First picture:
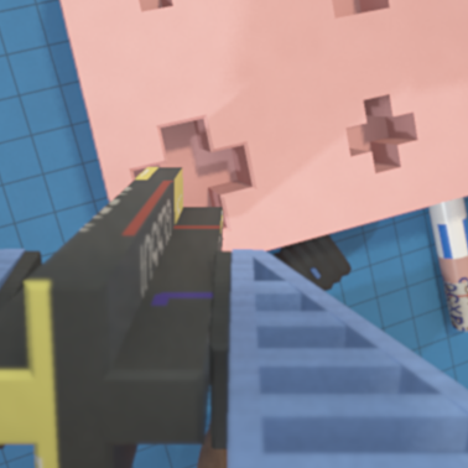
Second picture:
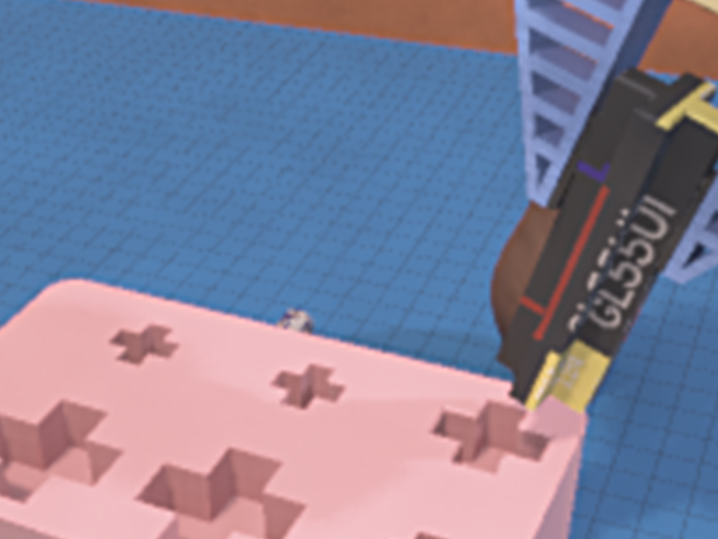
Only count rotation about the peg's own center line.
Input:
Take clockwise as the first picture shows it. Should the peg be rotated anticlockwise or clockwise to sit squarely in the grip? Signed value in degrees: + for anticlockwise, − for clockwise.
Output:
0
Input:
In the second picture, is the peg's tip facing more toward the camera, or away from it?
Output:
away
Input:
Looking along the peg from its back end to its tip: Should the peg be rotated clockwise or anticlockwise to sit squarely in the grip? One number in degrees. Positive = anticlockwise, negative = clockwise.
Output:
0
